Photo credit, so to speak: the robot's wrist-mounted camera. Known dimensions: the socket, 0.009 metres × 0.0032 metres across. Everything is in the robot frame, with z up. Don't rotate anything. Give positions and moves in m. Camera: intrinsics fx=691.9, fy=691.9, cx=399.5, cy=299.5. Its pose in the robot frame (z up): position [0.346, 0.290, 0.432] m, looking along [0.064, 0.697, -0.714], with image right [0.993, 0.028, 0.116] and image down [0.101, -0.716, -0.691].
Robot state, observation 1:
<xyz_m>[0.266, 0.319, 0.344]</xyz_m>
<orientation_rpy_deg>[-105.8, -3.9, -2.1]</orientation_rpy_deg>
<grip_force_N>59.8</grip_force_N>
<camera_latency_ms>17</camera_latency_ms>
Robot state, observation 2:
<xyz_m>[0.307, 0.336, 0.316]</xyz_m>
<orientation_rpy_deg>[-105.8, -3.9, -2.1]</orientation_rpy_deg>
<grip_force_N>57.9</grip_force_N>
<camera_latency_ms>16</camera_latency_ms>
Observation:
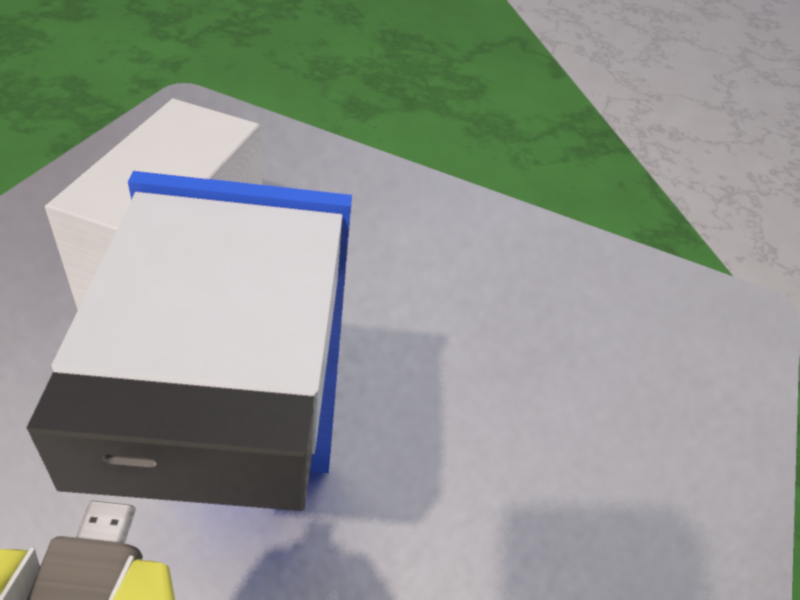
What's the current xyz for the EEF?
[0.307, 0.336, 0.316]
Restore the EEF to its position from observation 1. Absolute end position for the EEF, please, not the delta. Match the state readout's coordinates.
[0.266, 0.319, 0.344]
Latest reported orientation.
[-105.8, -3.9, -2.1]
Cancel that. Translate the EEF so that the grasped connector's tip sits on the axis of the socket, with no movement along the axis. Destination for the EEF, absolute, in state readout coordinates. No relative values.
[0.310, 0.336, 0.323]
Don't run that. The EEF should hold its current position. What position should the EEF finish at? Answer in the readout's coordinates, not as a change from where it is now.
[0.307, 0.336, 0.316]
